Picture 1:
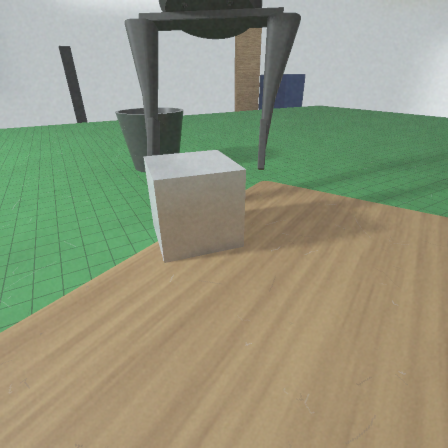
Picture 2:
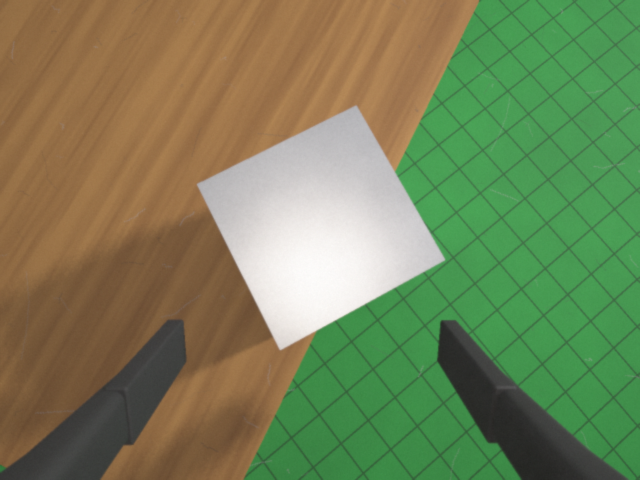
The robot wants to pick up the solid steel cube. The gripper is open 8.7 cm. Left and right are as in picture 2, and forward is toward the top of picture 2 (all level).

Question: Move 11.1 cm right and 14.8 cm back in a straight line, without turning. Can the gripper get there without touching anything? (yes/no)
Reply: no
